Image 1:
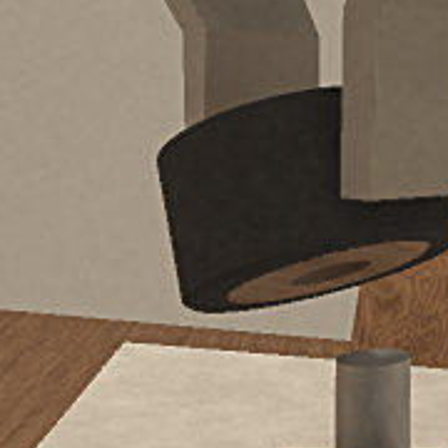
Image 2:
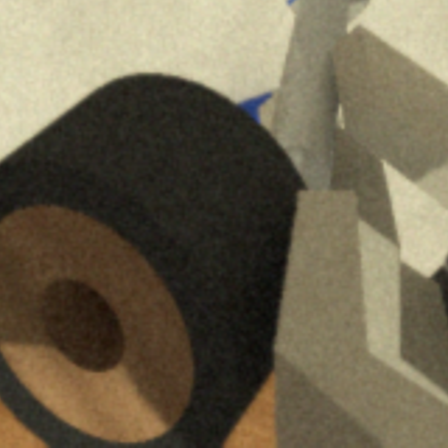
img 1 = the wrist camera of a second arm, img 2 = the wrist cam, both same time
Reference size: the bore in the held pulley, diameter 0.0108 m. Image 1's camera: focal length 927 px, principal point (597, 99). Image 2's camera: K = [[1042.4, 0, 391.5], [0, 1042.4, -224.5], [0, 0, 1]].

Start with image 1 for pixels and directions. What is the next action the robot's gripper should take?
Swing the held pulley's rear end 13° right and 19° to the near side, pivoting on its leading end. Move the held pulley 5.3 mm right and 10.6 mm to the near side. Then slide it straight on.
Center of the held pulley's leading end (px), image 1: (331, 273)
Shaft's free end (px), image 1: (373, 357)
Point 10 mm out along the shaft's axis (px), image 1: (374, 276)
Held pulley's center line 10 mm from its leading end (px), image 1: (315, 202)
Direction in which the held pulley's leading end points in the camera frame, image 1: [0.29, 0.92, -0.26]
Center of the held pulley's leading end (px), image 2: (189, 213)
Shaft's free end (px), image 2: (295, 178)
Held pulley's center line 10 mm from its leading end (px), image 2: (138, 266)
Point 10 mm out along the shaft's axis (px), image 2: (286, 228)
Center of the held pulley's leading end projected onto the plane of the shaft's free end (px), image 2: (202, 169)
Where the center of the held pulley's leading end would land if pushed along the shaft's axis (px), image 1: (330, 340)
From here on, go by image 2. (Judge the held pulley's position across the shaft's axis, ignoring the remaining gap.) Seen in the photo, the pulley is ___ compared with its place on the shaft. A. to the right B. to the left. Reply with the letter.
B
